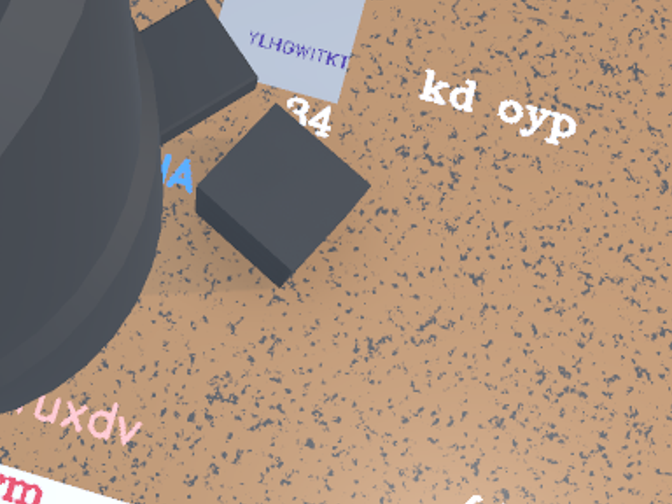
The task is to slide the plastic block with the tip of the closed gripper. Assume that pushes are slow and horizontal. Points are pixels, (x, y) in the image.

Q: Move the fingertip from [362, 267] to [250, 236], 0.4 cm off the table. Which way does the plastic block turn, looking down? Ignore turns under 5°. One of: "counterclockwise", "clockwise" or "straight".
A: clockwise
